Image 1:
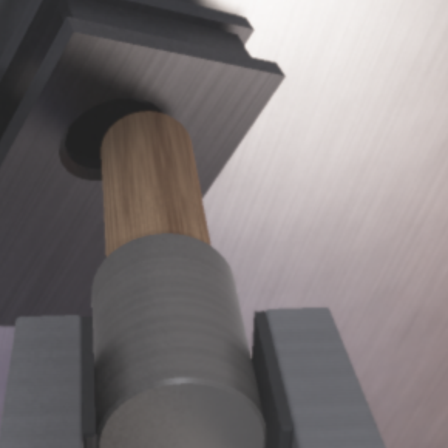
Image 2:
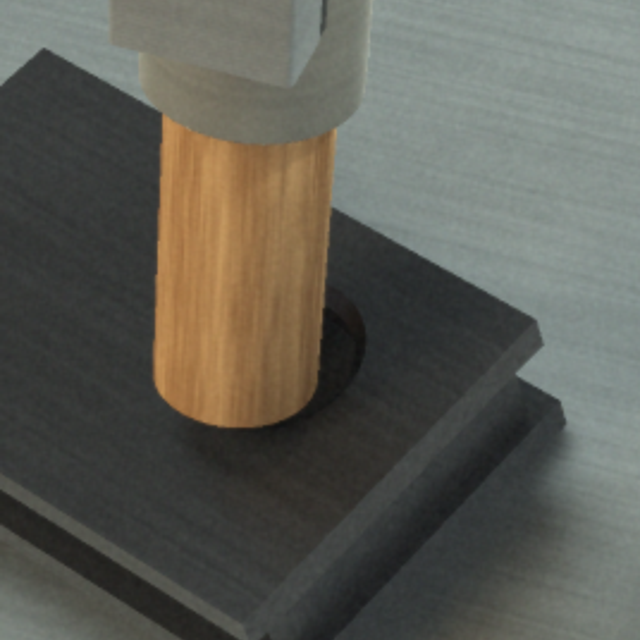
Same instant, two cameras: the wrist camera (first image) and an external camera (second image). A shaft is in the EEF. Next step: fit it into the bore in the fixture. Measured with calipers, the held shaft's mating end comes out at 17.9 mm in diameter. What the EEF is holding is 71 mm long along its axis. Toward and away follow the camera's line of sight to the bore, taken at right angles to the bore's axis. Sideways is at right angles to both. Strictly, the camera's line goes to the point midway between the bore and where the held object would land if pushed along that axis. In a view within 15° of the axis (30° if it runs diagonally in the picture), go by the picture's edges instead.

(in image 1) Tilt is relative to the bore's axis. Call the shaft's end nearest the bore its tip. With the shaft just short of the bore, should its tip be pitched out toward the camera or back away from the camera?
Out toward the camera

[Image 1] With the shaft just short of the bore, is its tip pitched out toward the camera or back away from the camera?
Back away from the camera

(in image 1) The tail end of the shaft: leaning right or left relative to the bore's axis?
Left

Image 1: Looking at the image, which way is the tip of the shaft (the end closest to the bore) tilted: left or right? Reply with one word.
right

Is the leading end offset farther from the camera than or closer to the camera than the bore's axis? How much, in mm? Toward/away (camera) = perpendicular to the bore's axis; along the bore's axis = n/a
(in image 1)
Farther, 3.1 mm

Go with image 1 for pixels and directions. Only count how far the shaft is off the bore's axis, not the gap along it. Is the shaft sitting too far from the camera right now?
Yes
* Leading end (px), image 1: (146, 150)
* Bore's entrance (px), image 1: (113, 140)
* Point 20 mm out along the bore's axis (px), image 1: (146, 216)
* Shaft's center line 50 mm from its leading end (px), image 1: (168, 333)
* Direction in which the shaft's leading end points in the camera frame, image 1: [-0.02, -0.43, 0.90]
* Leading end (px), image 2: (235, 375)
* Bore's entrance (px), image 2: (269, 352)
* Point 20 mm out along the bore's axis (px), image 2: (223, 239)
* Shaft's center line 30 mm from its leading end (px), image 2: (248, 159)
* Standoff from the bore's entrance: 3.2 mm
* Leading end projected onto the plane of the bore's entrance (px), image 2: (243, 392)
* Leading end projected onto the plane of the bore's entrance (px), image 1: (141, 139)

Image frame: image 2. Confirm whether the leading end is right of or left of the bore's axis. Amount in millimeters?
Left, 4.4 mm

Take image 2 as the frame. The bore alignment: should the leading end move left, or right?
Right

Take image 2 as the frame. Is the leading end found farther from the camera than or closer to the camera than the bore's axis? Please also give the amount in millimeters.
Closer, 4.1 mm

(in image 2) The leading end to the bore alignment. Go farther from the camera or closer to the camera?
Farther
